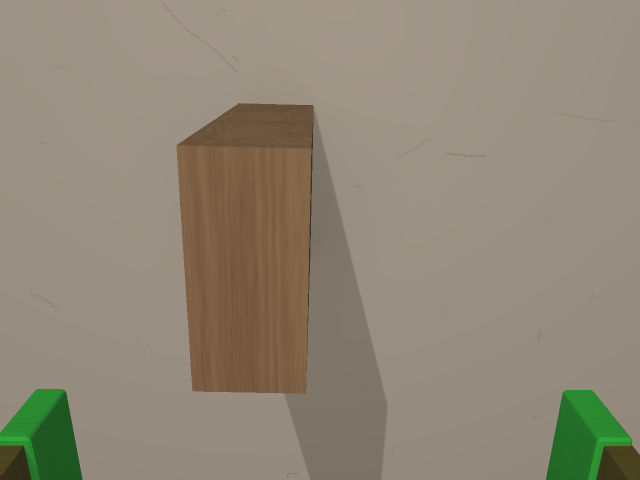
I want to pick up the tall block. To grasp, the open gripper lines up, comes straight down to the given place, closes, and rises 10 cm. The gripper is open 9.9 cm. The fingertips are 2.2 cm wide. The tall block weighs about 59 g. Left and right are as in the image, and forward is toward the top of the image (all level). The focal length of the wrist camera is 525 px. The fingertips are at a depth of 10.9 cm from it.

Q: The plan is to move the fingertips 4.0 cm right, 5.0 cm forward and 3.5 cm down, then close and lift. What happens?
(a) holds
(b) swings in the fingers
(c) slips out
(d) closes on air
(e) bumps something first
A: e

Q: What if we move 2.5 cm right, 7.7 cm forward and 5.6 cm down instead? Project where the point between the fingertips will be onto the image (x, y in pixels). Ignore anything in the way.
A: (410, 48)

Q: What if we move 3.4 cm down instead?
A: (315, 351)

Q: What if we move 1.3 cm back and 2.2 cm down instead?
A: (315, 419)

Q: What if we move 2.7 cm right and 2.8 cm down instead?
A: (419, 363)

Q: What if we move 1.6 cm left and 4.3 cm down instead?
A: (259, 334)

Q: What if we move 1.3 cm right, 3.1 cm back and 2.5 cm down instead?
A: (362, 467)
